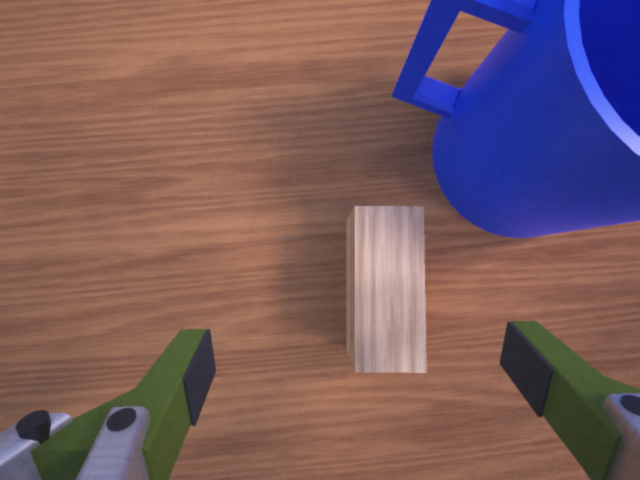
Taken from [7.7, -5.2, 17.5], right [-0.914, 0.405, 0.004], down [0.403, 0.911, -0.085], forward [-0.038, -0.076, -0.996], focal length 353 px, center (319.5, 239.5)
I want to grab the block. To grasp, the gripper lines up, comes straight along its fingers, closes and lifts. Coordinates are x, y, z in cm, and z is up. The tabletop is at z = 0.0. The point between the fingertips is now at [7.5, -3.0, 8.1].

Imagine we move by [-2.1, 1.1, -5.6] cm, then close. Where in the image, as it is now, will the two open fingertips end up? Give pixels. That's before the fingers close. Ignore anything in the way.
[309, 322] and [489, 318]

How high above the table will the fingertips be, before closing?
2.5 cm

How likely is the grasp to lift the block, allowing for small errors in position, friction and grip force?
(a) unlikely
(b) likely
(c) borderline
b
